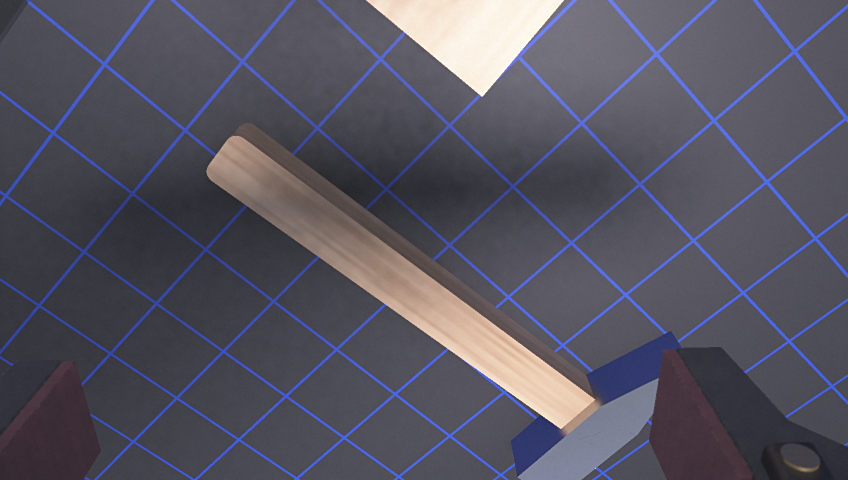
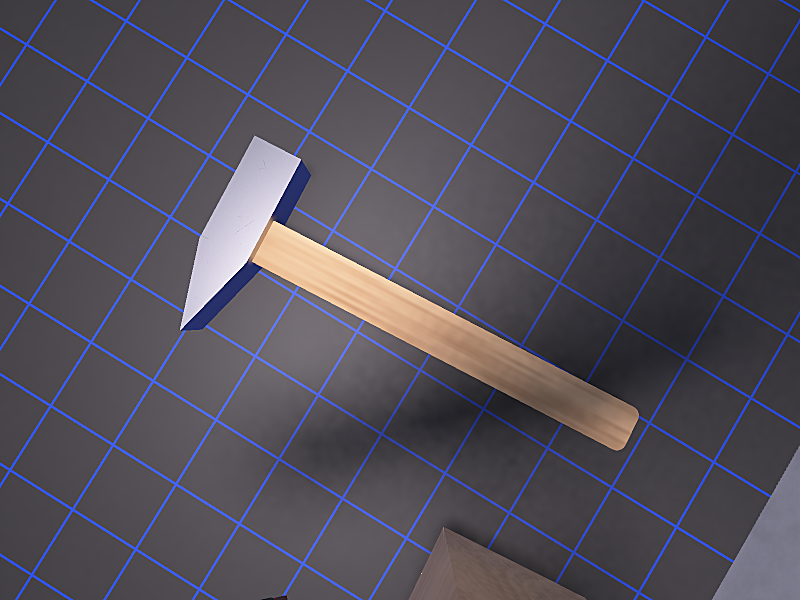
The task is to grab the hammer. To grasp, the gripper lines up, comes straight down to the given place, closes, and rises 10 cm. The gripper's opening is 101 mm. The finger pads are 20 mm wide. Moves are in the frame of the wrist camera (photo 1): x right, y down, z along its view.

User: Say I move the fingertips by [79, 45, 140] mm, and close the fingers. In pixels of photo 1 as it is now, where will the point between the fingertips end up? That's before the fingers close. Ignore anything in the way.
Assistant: [601, 428]

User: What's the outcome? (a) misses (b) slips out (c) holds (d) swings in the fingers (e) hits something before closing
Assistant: c
